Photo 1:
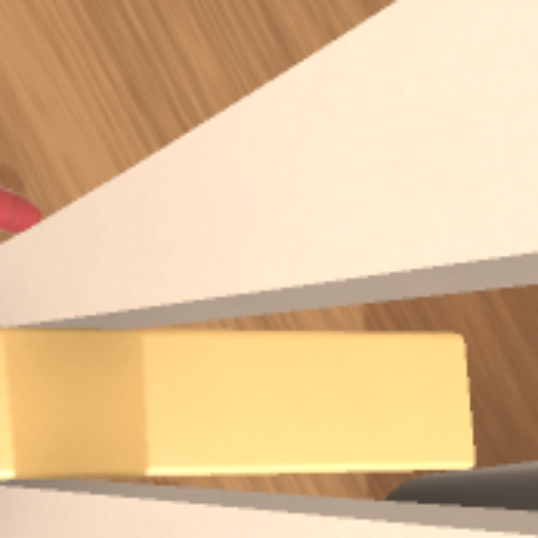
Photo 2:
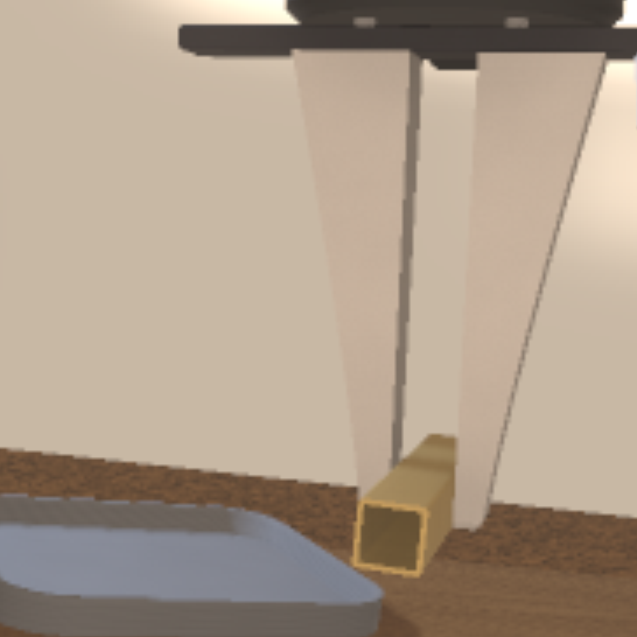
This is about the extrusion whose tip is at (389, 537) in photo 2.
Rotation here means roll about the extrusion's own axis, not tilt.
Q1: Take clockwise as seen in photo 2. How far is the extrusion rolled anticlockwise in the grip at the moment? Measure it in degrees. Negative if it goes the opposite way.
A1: -3
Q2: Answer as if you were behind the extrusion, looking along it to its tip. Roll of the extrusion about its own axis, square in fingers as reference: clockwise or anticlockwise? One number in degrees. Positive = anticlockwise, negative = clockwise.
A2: +3
